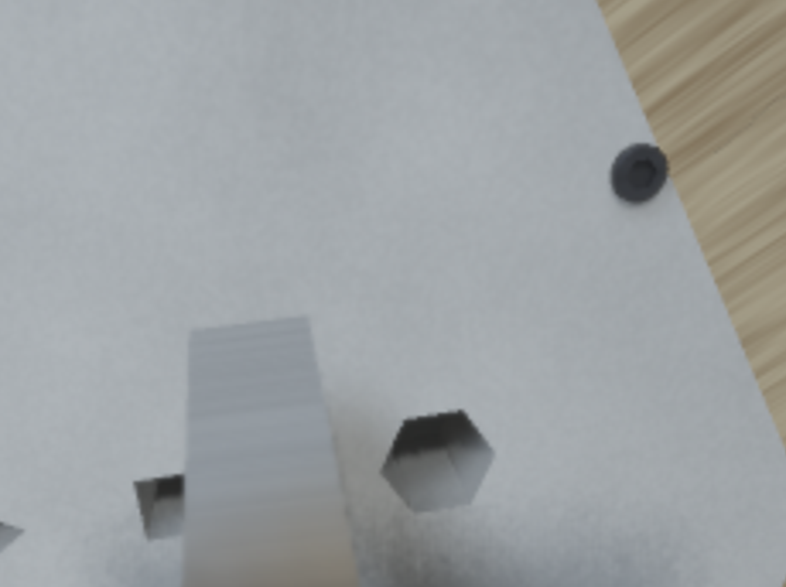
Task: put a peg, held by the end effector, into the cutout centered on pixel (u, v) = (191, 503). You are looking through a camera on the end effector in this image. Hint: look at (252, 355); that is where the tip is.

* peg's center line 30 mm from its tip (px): (265, 514)
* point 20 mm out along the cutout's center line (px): (183, 576)
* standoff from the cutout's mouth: 14.0 mm
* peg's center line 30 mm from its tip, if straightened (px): (253, 460)
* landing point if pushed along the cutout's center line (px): (251, 322)

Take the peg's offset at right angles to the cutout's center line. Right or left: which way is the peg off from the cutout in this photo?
It's off to the right.

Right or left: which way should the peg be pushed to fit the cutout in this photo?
It should be pushed to the left.

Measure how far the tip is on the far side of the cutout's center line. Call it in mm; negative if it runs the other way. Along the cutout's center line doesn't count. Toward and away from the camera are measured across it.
-20.8

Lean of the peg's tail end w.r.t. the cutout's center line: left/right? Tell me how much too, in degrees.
right, 2.3°

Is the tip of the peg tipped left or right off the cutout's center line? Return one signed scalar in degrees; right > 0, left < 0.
-2.3

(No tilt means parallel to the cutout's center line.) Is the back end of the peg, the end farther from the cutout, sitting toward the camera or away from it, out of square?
Away from it

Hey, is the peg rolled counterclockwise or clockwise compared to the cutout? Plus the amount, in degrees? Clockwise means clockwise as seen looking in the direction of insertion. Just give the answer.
clockwise, 3.1°
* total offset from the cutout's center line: 21.4 mm
